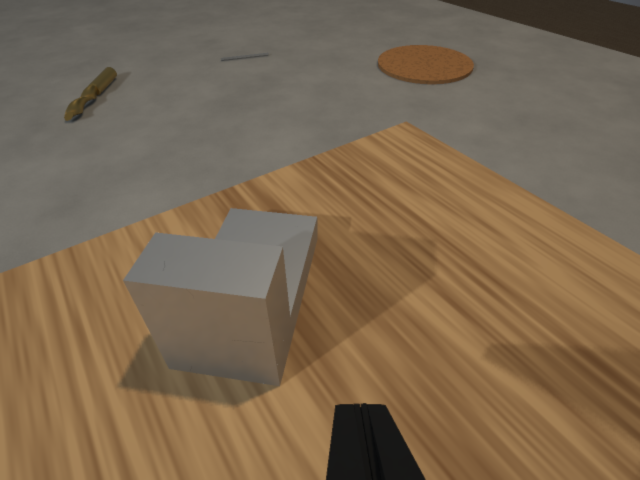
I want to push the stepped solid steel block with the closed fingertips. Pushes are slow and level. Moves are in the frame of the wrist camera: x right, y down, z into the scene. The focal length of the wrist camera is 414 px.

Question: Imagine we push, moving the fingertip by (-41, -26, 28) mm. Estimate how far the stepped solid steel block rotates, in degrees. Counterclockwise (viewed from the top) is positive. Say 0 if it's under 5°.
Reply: 0

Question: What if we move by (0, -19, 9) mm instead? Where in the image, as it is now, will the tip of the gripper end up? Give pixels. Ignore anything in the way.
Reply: (357, 339)

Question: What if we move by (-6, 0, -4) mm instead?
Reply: (341, 417)

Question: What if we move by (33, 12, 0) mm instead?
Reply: (472, 449)
